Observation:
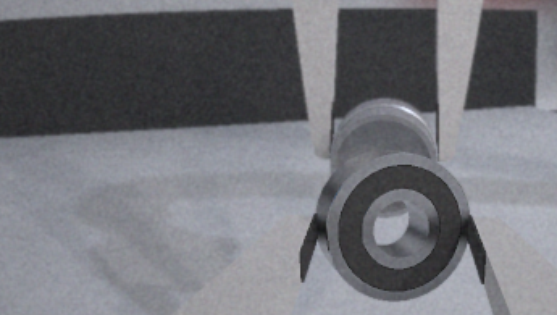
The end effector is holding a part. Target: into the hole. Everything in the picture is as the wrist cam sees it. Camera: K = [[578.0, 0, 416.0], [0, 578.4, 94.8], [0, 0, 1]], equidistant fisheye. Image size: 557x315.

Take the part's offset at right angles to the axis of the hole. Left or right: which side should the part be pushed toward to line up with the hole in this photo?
left
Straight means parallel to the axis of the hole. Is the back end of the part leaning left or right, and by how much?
Right, 18°
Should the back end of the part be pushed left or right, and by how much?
Left, 18°
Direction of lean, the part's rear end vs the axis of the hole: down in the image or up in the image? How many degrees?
10° up
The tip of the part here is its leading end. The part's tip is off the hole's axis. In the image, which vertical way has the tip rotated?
Down
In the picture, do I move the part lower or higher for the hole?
Move it lower in the picture.
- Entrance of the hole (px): (383, 167)
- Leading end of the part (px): (383, 219)
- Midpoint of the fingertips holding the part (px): (392, 228)
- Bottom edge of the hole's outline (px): (384, 212)
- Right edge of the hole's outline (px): (431, 167)
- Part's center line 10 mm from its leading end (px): (396, 226)
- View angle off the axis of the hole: 16°
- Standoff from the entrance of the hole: 71 mm
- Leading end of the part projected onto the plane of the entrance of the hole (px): (387, 152)
